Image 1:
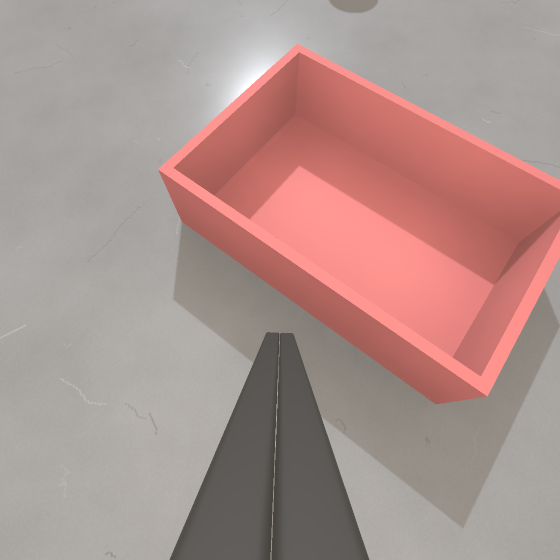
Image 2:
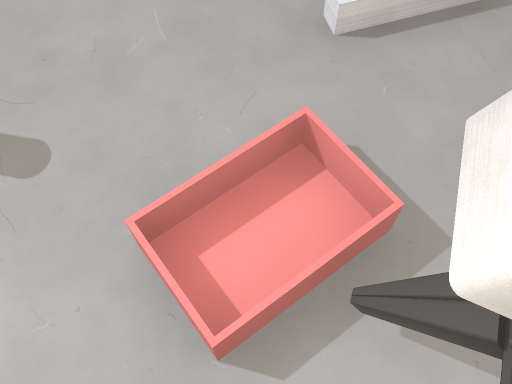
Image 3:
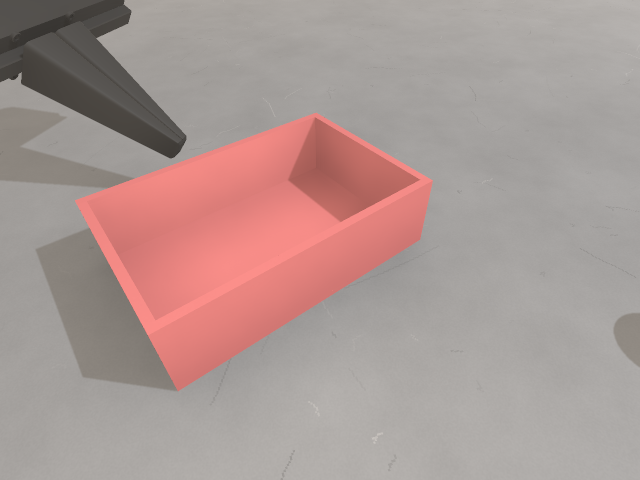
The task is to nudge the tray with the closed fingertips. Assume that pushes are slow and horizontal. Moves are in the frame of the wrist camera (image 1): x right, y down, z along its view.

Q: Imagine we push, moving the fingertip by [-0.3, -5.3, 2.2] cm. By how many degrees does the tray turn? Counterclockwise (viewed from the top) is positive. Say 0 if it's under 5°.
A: -18

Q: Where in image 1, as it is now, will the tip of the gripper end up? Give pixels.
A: [270, 197]

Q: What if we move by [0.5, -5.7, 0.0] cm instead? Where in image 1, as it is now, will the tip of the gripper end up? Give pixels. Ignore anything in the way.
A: [295, 169]

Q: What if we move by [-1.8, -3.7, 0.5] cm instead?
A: [226, 235]
